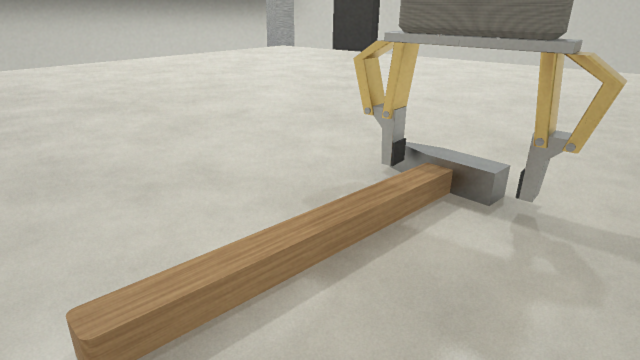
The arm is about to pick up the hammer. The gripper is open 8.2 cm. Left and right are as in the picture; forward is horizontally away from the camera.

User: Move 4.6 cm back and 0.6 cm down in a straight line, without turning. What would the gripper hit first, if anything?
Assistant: The hammer
